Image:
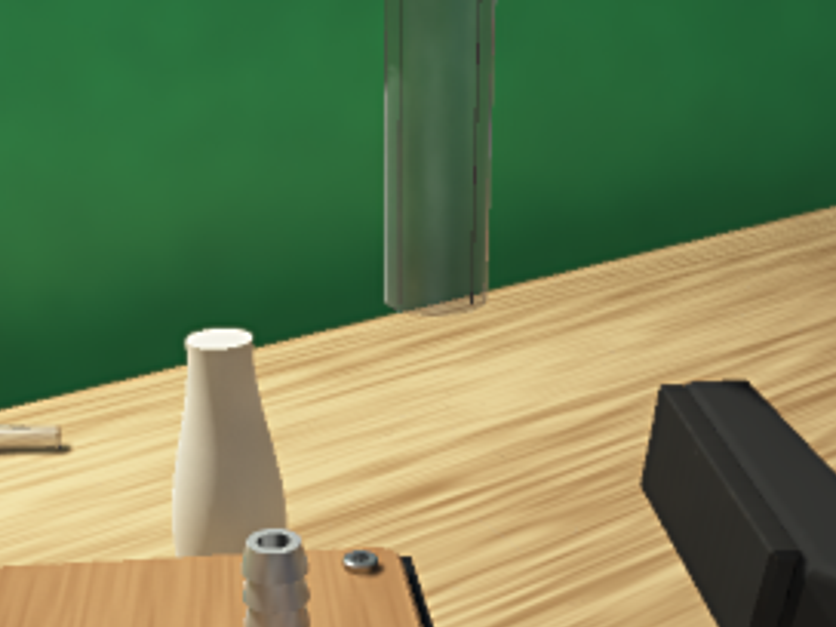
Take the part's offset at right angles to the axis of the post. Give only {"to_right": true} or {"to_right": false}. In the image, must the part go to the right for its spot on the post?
{"to_right": false}

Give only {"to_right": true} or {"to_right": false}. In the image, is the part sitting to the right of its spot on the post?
{"to_right": true}

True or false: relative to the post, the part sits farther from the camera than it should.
True

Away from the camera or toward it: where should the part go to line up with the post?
Toward it
